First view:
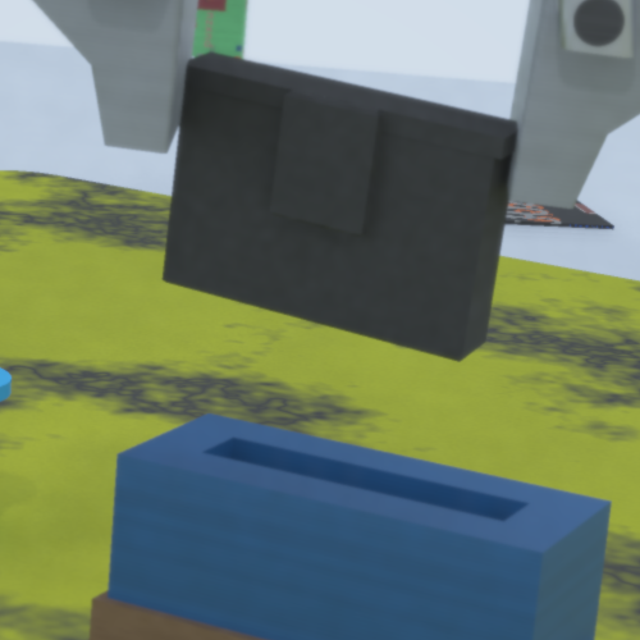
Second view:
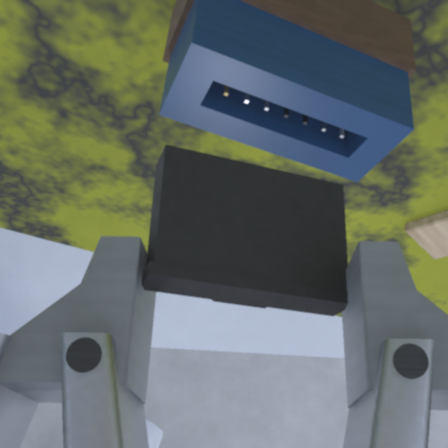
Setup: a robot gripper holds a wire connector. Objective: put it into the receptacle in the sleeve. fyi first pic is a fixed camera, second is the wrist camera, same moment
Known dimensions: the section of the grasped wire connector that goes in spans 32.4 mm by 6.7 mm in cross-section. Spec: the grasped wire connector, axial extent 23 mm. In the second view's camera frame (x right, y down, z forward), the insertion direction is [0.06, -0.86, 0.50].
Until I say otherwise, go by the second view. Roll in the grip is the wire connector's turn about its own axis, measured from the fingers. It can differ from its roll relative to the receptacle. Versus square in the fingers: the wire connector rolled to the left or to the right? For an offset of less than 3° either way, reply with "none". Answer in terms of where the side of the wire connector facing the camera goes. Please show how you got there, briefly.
Across its leading end, its midline runs from (160, 153) to (334, 192)
Square in the fingers, that would run from (159, 172) to (345, 175)
So it's rolled about 21° to the right
Answer: right
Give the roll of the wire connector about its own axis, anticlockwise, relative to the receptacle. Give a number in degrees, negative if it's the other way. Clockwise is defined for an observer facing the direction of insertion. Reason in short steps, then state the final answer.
Across its leading end, its midline runs from (160, 153) to (334, 192)
Matched to the receptacle, that would run from (161, 151) to (332, 193)
So it's rolled about 2° anticlockwise
Answer: 2
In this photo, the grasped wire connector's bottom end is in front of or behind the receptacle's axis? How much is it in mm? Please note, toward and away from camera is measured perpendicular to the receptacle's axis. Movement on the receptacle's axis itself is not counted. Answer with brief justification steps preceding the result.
The second view: leading end at (252, 173), receptacle at (285, 122)
The first view: leading end at (321, 313), receptacle at (362, 477)
Let g be the gap along the axis, d the offset away from the second view's camera, and s the offset to the right in the second view
s ≈ -5.6 mm
In the second view it looks 9.0 mm out along the axis: 0.74 g + 0.67 d + 0.02 s = 9.0
In the first view it looks 15.8 mm out along the axis: 0.96 g - 0.3 d = 15.8
Solving: g = 15.4 mm, d = -3.4 mm
Answer: 3.4 mm in front
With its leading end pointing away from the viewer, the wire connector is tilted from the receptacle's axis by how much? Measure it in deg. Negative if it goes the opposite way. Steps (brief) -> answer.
If it were straight, the wire connector would be seen about 53° from end-on
It's seen about 59° from end-on
Its tail end leans 59 - 53 = 6° away from the viewer, so its leading end points toward the viewer
Answer: -6
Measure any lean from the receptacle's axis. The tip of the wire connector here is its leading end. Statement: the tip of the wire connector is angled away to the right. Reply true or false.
false
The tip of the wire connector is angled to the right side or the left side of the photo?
It is angled to the left side.
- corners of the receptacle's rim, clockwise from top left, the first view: (201, 452), (233, 437), (529, 503), (503, 521)
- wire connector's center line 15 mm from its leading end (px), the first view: (341, 168)
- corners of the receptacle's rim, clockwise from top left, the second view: (213, 80), (368, 138), (348, 157), (199, 105)
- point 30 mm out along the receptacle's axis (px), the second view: (280, 258)
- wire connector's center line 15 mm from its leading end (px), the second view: (250, 253)
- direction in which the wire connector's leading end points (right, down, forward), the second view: [0.02, -0.91, 0.41]
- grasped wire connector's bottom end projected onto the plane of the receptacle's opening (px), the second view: (257, 107)
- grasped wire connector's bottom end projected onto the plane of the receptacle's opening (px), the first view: (307, 461)
